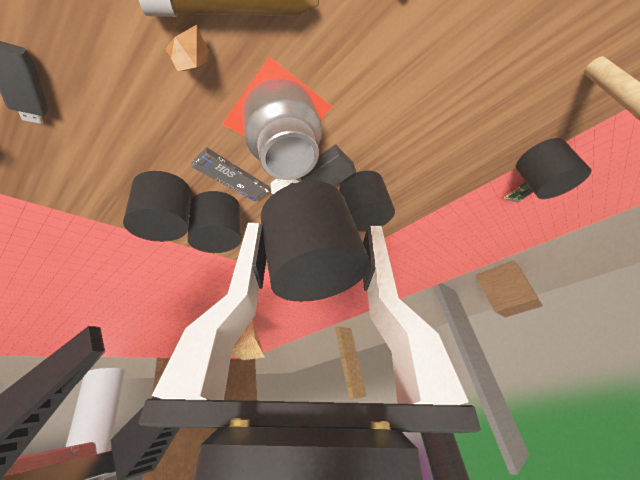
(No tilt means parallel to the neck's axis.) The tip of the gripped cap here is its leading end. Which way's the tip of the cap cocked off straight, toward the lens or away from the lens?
Away
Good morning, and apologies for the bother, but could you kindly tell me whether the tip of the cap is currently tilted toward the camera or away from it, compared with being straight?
Away
